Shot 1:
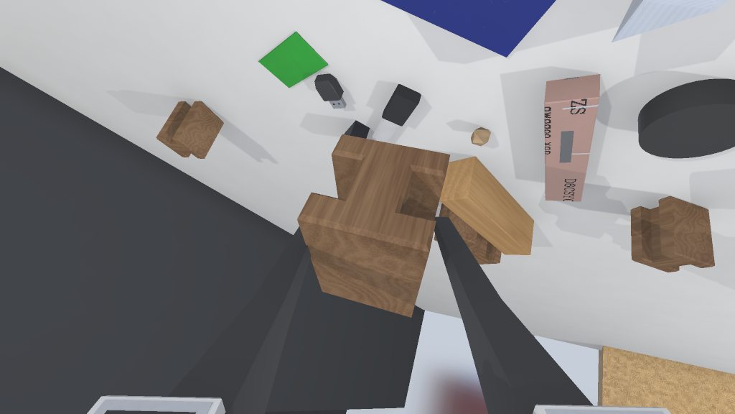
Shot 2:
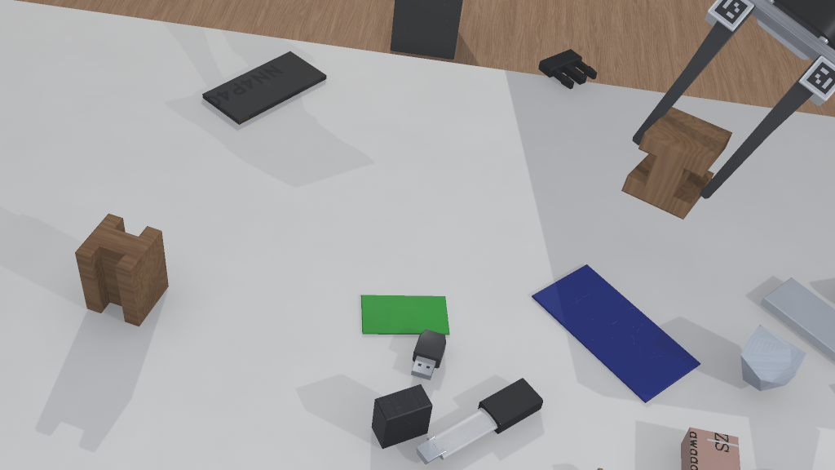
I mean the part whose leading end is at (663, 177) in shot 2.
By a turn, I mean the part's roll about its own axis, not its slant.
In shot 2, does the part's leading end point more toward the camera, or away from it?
toward

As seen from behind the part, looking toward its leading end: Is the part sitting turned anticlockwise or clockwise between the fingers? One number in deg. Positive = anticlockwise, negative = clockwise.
-16

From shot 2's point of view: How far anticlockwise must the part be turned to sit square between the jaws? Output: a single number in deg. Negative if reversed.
-16

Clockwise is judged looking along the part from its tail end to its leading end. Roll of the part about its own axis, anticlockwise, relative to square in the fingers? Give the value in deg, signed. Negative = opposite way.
-16
